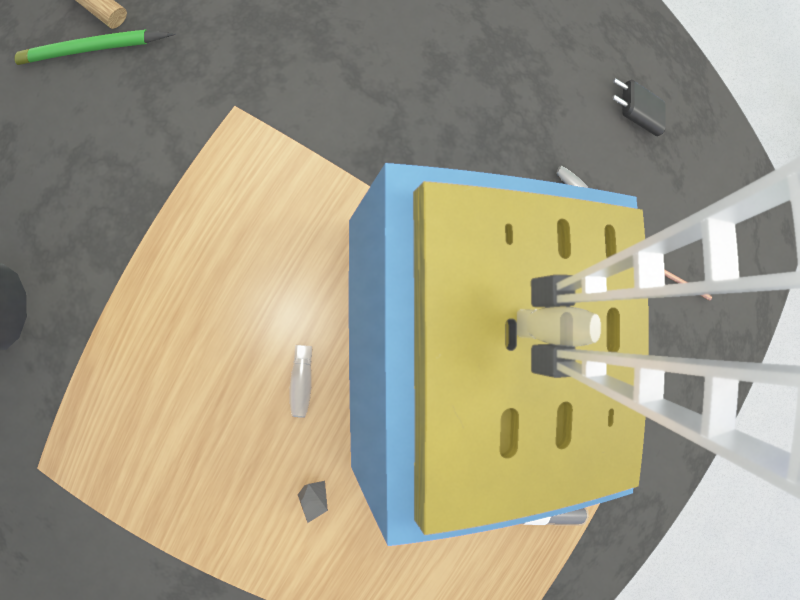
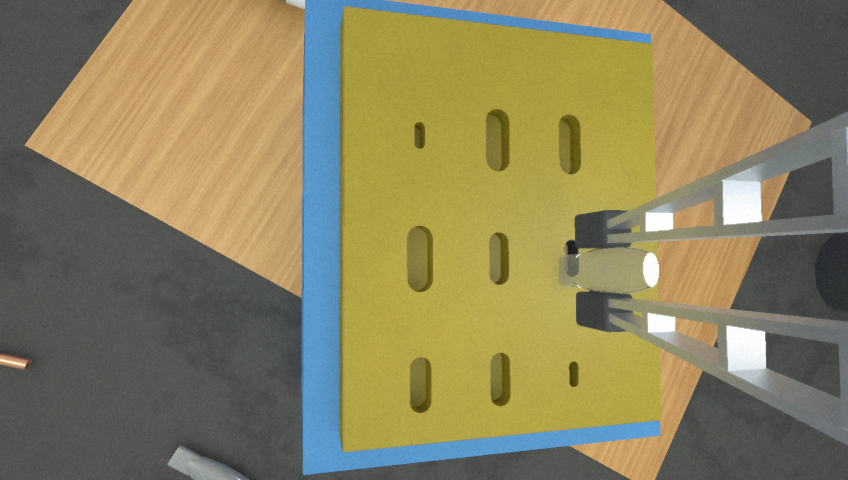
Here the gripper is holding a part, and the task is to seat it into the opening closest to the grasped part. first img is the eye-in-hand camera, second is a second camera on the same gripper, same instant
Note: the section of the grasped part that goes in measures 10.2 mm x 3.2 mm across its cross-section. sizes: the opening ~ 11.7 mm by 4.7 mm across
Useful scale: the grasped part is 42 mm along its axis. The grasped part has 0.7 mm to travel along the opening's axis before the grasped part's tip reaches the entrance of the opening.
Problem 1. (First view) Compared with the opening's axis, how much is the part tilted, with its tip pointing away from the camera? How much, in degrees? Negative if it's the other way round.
-2
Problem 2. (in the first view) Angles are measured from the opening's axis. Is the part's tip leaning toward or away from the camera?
It's leaning toward the camera.
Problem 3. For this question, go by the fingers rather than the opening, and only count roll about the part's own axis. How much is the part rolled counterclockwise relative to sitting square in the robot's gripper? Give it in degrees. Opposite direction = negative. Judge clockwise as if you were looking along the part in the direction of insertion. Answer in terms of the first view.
0
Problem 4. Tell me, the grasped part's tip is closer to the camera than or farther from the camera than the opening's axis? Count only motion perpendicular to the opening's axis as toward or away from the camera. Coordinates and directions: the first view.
farther
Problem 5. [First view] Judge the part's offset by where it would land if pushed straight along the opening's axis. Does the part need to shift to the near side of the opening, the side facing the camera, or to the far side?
near
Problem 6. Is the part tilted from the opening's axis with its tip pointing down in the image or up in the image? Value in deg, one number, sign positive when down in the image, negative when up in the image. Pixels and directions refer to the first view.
-2
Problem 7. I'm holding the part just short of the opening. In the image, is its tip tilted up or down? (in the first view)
Up
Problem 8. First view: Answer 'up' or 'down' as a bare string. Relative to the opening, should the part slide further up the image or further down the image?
down
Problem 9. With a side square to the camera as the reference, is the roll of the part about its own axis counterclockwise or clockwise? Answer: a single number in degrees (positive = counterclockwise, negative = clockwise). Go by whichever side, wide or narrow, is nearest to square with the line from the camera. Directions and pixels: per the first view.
4
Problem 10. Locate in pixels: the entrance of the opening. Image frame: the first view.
[511, 334]
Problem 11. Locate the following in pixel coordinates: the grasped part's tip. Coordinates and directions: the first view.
[520, 323]
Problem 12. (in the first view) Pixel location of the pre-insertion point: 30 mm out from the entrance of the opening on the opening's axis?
[557, 337]
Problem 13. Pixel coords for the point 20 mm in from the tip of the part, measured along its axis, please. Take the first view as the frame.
[551, 325]
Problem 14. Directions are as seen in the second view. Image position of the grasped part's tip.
[563, 271]
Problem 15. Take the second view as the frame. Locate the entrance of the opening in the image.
[571, 258]
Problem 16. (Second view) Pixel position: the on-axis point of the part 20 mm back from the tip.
[598, 270]
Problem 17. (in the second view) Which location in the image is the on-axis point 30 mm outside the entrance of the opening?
[633, 257]
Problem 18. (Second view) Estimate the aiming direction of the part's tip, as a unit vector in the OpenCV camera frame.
[-0.22, 0.07, 0.97]
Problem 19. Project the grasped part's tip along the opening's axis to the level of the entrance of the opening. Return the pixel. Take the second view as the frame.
[562, 271]
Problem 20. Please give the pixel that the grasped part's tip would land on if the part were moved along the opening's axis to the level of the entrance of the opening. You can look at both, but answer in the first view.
[519, 323]
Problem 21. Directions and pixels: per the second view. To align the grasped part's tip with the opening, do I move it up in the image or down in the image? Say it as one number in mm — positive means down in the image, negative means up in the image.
-4.2
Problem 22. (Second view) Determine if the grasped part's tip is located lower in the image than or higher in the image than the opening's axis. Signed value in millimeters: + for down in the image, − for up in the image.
4.2
